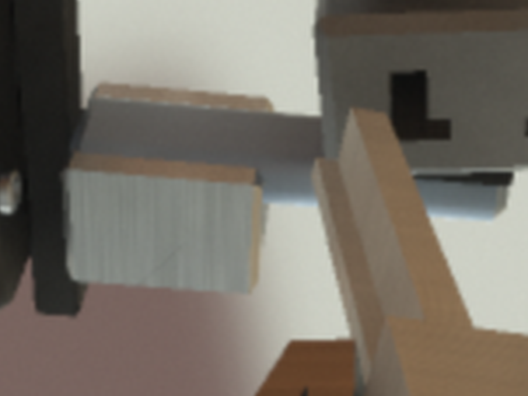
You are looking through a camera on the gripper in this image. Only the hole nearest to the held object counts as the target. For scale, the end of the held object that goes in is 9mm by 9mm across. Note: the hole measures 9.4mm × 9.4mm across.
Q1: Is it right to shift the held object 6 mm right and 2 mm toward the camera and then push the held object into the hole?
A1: Not yet. Swing the held object's tail end 9.1° left and 10.1° away from the camera, pivoting on its tip. Twist it 17.7° counterclockwise, as seen from its tail end. Then make that move, and push it straight in.
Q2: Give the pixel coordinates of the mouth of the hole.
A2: [409, 106]
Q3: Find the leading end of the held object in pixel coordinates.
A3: [359, 147]
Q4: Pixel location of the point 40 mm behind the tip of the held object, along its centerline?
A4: [422, 331]
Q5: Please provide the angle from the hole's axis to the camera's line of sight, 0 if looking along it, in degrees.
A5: 31.4°
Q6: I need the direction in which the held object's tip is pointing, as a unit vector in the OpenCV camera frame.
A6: [-0.20, -0.43, 0.88]
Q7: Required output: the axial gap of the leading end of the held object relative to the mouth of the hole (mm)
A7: 6 mm
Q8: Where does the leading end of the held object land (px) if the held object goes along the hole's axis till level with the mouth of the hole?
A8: [360, 119]
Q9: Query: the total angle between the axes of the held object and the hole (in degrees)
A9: 13.6°
